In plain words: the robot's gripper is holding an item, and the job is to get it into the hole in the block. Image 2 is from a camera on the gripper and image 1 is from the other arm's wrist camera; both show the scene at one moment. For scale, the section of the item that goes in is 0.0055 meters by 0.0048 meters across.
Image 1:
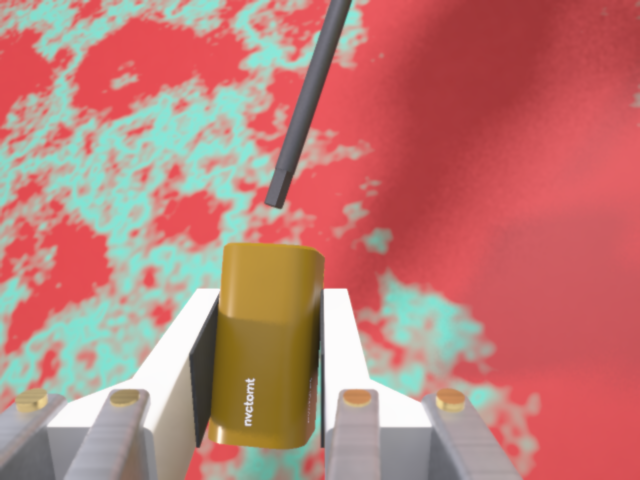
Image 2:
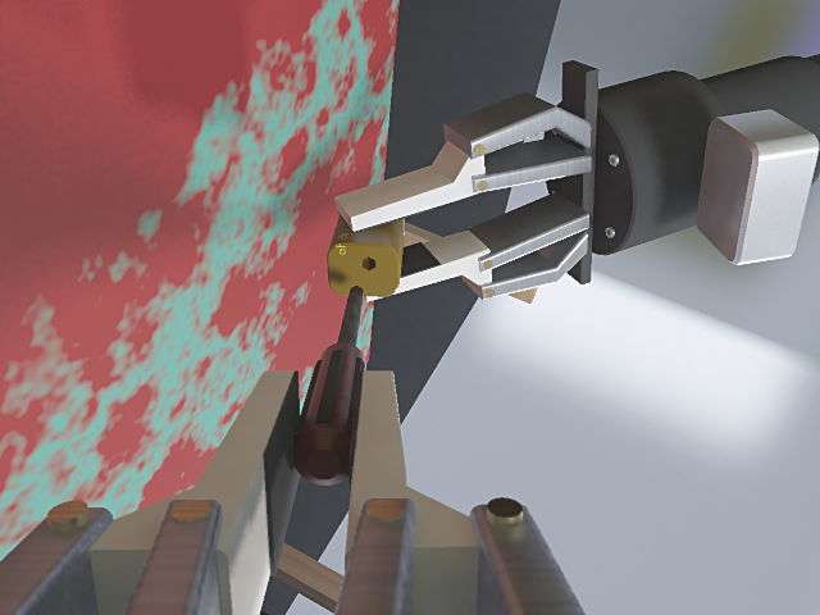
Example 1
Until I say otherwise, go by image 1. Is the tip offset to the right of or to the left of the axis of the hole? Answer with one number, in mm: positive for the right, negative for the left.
-4.8
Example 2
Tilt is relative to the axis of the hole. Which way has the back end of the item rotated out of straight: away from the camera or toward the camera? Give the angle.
Toward the camera, 7°
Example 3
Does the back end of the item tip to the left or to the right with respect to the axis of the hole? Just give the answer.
Right
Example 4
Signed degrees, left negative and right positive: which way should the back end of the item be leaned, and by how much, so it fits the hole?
-14°
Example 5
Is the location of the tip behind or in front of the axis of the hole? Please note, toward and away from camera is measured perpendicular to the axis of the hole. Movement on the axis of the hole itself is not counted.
Behind
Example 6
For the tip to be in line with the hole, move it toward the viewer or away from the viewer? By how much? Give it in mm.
4.6 mm toward
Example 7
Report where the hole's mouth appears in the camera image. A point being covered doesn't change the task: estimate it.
(288, 249)
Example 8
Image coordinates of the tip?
(272, 206)
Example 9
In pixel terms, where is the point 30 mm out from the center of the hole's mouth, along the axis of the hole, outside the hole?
(295, 136)
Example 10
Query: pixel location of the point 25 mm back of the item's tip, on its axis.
(302, 118)
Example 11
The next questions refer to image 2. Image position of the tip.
(356, 292)
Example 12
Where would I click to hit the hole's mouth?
(368, 264)
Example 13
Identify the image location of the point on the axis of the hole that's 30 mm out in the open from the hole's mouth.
(360, 305)
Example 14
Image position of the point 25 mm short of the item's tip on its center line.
(353, 311)
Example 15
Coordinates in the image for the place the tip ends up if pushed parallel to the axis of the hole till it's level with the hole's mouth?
(359, 276)
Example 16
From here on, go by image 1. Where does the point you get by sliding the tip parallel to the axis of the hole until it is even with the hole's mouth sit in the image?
(269, 249)
